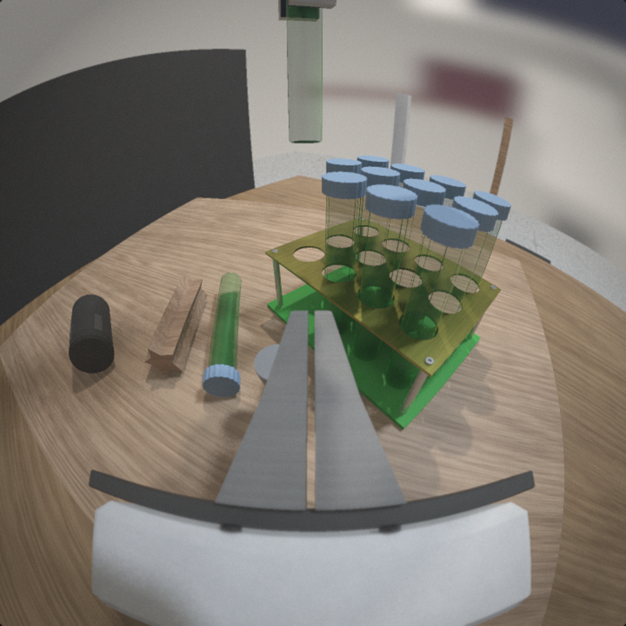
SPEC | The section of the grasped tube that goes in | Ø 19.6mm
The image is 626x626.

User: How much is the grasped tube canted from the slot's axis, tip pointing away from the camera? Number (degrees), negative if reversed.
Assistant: 0
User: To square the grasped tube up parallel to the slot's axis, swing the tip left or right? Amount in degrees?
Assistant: 0°
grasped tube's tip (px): (305, 141)
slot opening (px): (308, 253)
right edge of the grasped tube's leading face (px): (320, 141)
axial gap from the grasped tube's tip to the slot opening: 8.0 cm
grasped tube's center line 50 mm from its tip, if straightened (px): (304, 62)
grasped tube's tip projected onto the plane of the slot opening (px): (307, 253)
